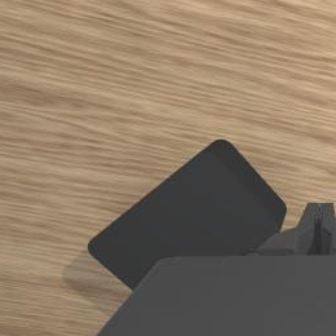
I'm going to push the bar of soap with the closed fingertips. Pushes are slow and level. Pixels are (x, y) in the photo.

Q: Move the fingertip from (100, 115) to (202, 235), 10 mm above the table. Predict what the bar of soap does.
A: It slides along with almost no turn.
